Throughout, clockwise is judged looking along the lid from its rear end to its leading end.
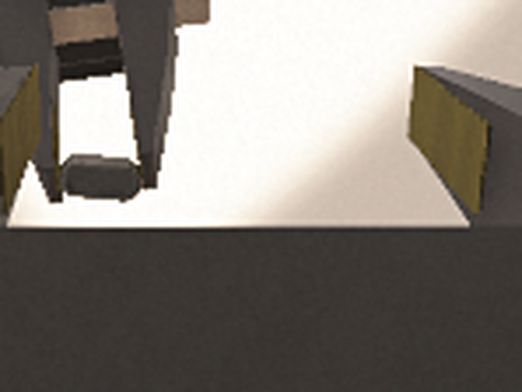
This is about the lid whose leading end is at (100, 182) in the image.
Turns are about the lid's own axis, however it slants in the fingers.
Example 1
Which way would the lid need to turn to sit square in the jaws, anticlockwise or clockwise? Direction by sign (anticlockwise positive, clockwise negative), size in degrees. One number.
-14.7
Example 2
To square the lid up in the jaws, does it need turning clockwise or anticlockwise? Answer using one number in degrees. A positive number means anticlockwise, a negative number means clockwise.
-14.7
